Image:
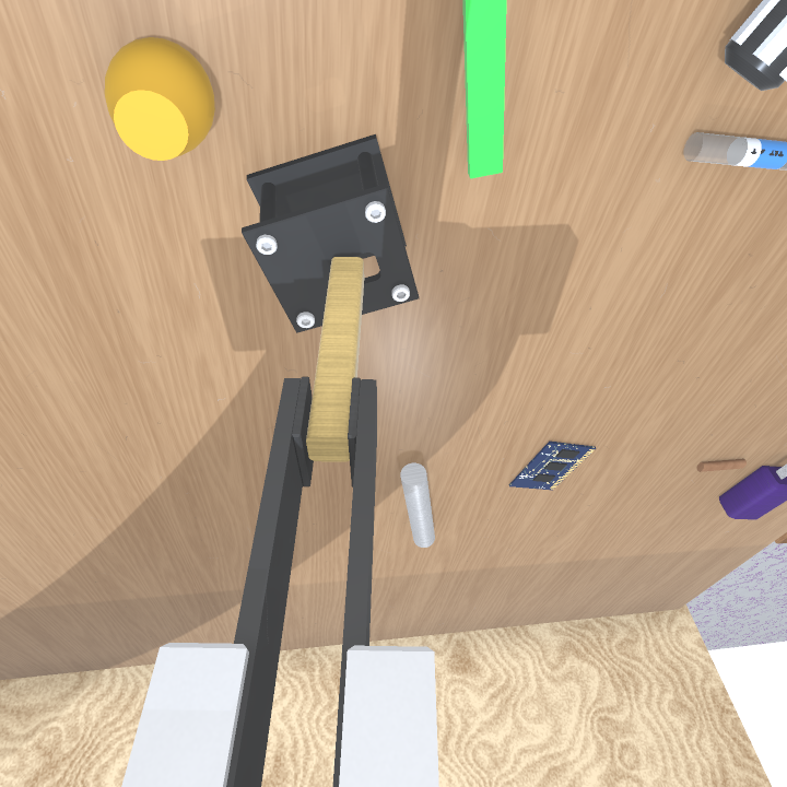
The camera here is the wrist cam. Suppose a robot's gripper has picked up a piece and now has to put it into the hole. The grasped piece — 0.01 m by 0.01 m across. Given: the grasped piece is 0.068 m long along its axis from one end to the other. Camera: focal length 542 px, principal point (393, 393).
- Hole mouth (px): (361, 269)
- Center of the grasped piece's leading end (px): (348, 270)
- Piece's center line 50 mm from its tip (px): (335, 391)
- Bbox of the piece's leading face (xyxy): [331, 256, 364, 283]
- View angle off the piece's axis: 37°
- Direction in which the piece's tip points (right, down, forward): [0.01, -0.76, 0.65]
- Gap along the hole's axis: 3 mm
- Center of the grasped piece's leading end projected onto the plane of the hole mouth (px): (347, 265)
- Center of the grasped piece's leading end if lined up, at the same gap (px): (361, 274)
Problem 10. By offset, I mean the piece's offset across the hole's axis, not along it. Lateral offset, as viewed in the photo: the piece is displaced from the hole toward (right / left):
Left
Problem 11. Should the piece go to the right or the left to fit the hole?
It should go to the right.
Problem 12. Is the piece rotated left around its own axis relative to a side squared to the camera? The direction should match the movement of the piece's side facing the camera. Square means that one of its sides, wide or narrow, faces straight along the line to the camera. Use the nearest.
Yes
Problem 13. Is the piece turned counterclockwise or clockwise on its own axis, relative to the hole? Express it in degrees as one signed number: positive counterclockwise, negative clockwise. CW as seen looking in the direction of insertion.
-15
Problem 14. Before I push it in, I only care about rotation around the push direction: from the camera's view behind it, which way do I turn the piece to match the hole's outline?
Counterclockwise
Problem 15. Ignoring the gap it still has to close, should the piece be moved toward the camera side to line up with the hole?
No
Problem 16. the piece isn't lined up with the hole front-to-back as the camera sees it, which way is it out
forward, toward the camera
